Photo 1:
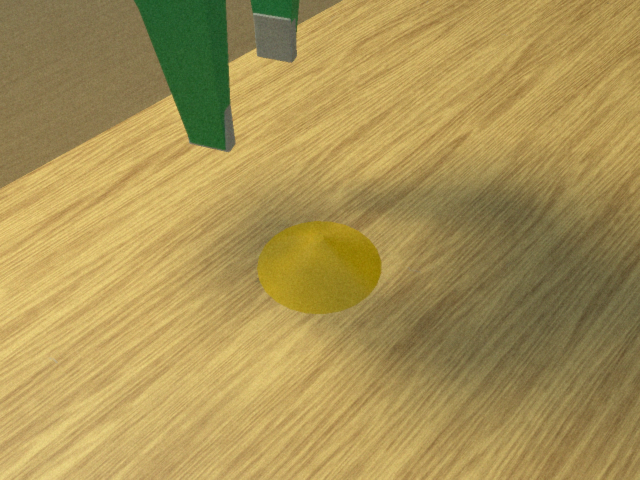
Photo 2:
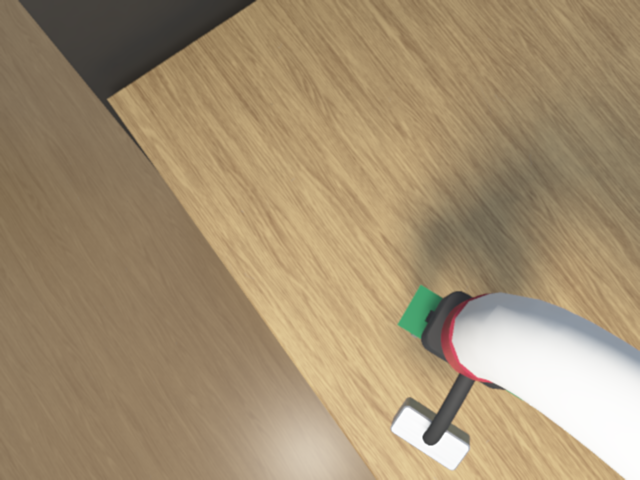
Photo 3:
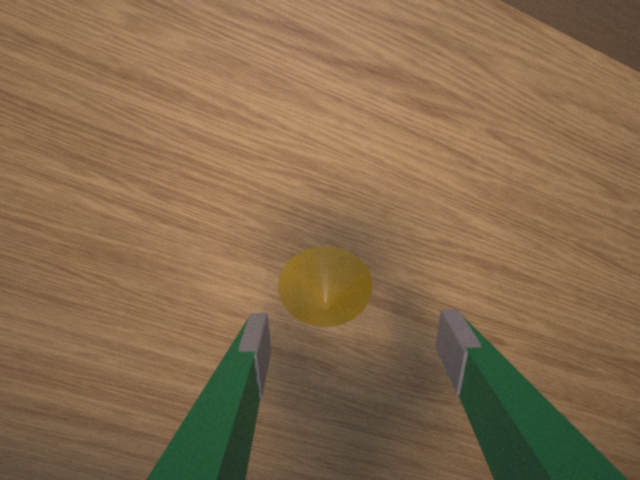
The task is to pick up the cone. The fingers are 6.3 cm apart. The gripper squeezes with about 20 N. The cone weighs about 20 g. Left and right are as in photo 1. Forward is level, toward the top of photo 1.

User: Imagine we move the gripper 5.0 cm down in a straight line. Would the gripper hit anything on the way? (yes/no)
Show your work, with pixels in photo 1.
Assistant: Path of the gripper's tip: (247, 96) to (256, 183)
Height above the table: 8.7 cm to 3.6 cm
Nothing is in the way.
Answer: no
